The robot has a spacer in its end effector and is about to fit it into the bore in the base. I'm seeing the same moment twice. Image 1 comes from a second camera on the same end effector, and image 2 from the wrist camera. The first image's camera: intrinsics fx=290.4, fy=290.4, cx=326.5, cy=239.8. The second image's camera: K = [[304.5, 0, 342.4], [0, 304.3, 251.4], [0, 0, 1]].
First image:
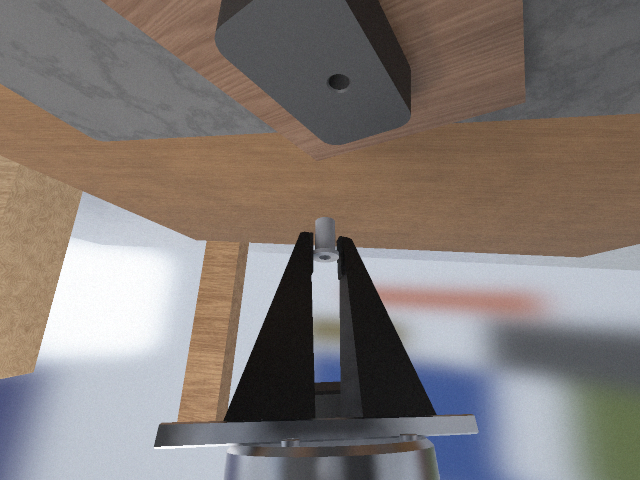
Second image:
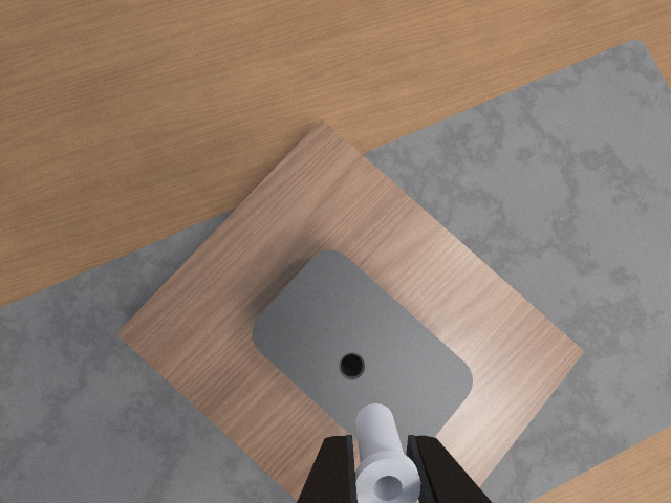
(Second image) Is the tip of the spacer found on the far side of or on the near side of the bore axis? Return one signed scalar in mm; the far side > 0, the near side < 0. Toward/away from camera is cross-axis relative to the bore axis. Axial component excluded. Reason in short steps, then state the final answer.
The second image: tip at (374, 420), bore at (351, 366)
The first image: tip at (325, 221), bore at (338, 83)
Let g be the gap along the axis, d the offset away from the second image's camera, and s the offset to the right in the second image
s ≈ 2.5 mm
In the second image it looks 14.0 mm out along the axis: 0.29 g + 0.96 d - 0.03 s = 14.0
In the first image it looks 59.5 mm out along the axis: 0.75 g - 0.66 d + 0.03 s = 59.5
Solving: g = 72.8 mm, d = -7.3 mm
=> -7.3
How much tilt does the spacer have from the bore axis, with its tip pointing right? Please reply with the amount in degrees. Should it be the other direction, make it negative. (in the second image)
4
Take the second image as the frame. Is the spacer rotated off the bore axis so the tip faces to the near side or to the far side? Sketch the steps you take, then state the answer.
If it were straight, the spacer would be seen about 26° from end-on
It's seen about 38° from end-on
Its back end leans 38 - 26 = 12° to the far side, so its tip points to the near side
=> near side
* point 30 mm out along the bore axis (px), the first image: (335, 135)
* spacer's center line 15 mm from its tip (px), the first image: (325, 250)
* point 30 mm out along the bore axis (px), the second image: (357, 388)
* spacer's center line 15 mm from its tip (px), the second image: (384, 471)
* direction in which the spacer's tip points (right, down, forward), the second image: [-0.04, -0.15, 0.99]
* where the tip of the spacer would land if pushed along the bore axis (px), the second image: (352, 350)
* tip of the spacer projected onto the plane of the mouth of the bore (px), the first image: (334, 93)
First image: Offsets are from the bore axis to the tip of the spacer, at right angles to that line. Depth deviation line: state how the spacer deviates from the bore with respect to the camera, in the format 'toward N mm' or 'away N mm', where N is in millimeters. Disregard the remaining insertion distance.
away 7.2 mm
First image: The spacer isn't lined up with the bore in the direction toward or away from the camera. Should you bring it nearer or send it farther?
Nearer
